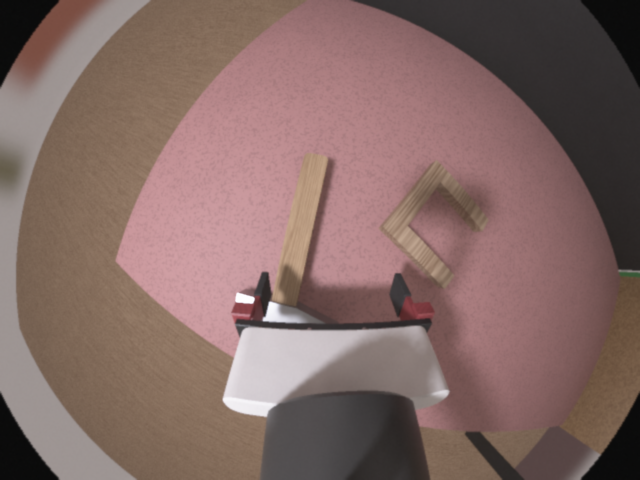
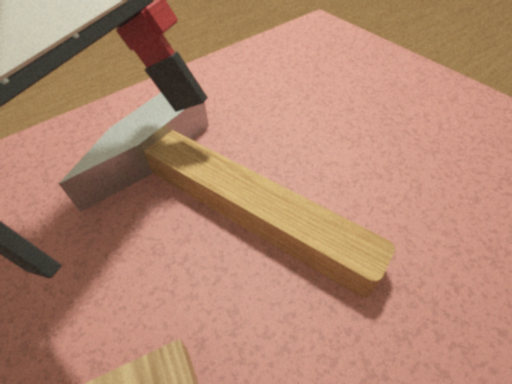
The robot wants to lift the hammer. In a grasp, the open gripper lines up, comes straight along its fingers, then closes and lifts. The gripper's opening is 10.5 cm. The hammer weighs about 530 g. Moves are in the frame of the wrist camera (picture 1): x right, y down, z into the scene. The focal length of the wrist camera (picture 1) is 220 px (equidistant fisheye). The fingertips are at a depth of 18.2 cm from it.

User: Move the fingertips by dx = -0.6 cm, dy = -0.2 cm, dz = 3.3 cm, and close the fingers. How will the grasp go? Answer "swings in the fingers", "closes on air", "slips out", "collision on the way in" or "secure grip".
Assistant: secure grip

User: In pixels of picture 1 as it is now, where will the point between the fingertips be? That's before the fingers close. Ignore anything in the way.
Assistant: (324, 276)

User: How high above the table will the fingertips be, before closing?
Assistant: 1.4 cm

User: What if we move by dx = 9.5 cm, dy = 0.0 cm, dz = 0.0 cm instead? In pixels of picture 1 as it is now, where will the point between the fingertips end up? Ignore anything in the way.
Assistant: (433, 280)
